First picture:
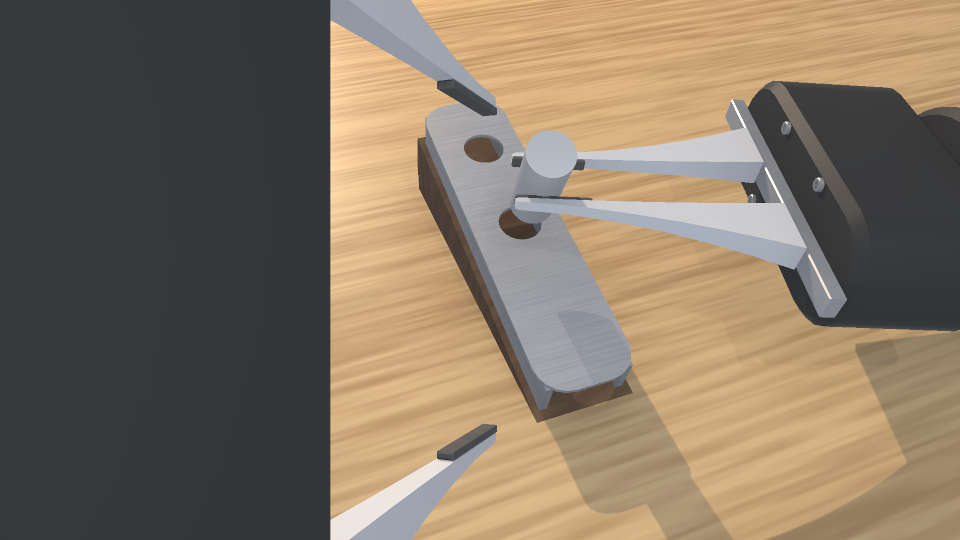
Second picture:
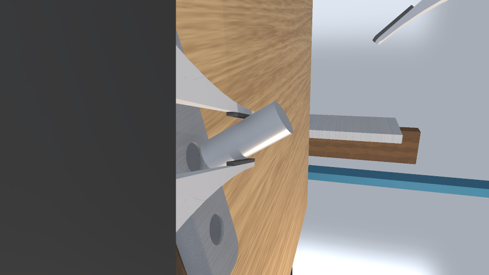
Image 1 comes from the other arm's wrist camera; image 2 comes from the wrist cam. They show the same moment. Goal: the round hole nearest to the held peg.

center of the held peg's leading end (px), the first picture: (531, 202)
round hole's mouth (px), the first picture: (520, 222)
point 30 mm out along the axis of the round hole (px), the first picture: (529, 171)
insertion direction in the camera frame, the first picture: [-0.08, 0.58, 0.81]
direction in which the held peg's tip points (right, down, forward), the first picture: [-0.08, 0.28, 0.96]
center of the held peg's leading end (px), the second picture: (211, 157)
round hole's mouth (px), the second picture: (195, 158)
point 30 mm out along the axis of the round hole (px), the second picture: (245, 151)
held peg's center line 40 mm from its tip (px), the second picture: (276, 121)
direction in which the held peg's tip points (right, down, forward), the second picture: [-0.83, 0.46, 0.33]
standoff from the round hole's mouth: 11.7 mm
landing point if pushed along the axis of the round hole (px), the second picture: (192, 159)
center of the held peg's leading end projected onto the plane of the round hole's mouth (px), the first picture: (528, 221)
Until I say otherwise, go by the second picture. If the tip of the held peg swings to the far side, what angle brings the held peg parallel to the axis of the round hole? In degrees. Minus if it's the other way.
-0.1
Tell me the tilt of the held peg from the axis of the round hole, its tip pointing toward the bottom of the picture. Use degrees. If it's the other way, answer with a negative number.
19.4
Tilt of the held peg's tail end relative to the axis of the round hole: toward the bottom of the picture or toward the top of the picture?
up
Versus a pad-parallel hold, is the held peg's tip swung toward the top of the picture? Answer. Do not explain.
no
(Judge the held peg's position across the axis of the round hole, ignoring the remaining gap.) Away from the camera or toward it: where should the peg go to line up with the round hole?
Away from it
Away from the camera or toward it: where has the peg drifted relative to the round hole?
Toward it
